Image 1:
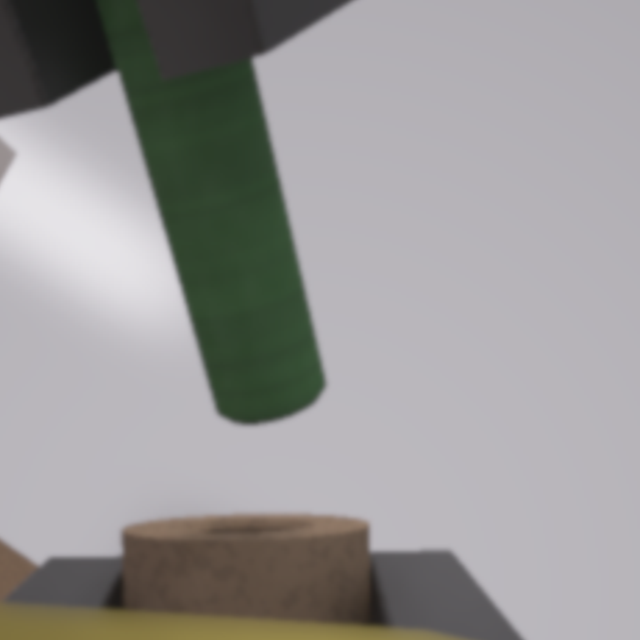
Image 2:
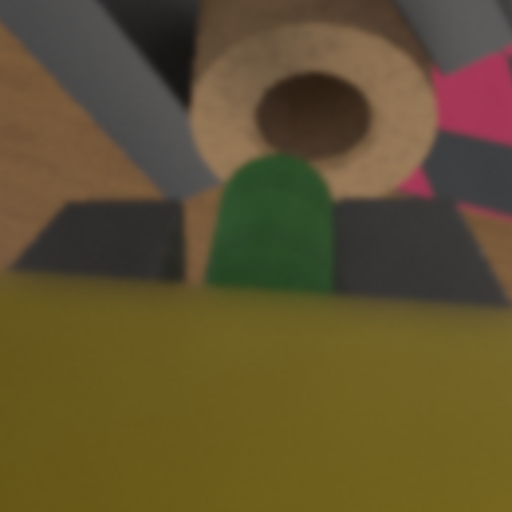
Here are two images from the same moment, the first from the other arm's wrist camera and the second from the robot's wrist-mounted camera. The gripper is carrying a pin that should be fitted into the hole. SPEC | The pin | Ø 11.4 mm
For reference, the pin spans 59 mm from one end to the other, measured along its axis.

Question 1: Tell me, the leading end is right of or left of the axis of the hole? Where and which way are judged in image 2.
Left
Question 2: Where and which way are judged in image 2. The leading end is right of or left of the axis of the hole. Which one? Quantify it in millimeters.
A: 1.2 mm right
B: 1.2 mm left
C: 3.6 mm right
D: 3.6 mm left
D
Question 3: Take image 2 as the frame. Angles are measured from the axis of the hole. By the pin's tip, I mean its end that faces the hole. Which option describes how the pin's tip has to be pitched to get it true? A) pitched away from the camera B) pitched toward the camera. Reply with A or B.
B
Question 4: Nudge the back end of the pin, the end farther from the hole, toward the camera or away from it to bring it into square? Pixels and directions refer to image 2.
Away from it
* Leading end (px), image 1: [273, 404]
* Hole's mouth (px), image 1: [246, 525]
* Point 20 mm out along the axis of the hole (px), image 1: [241, 326]
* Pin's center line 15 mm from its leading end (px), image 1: [234, 254]
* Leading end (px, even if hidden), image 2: [277, 205]
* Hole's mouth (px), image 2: [313, 122]
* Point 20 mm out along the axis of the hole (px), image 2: [312, 262]
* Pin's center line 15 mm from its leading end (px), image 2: [271, 263]
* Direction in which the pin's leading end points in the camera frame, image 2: [0.04, -0.40, 0.92]
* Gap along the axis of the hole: 12.2 mm
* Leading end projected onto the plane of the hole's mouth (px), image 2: [279, 124]
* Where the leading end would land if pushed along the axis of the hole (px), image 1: [275, 526]
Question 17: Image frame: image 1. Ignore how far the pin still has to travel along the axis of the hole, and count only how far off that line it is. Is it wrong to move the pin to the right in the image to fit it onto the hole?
Yes
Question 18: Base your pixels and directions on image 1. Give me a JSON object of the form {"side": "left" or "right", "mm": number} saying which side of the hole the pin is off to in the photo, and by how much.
{"side": "right", "mm": 3.0}
